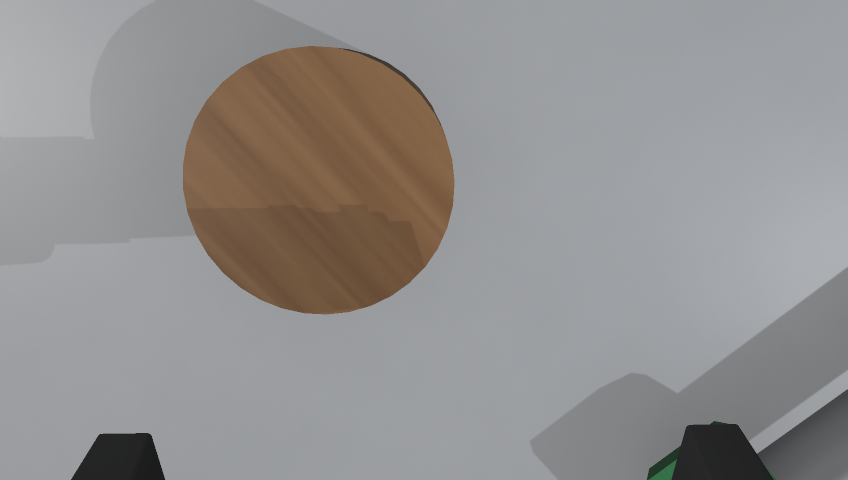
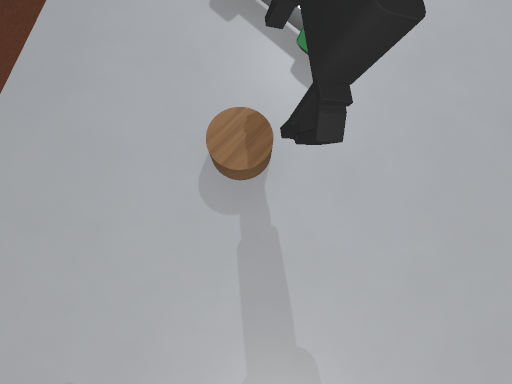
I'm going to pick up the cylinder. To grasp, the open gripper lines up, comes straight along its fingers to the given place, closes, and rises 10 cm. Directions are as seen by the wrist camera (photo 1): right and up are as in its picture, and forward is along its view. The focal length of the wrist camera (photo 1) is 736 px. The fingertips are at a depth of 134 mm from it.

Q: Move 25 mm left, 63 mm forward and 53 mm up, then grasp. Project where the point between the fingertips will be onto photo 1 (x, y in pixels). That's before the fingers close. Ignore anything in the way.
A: (328, 189)

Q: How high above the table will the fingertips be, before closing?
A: 24 mm

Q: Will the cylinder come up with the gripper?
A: Yes.

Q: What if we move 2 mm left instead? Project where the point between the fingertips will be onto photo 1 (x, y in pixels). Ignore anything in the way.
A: (410, 459)

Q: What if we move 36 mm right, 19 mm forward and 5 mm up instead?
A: (592, 405)

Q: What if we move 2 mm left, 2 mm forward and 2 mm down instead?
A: (406, 467)

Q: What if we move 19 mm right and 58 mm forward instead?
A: (495, 392)

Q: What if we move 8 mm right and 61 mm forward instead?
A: (450, 390)

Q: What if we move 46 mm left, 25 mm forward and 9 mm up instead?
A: (207, 384)
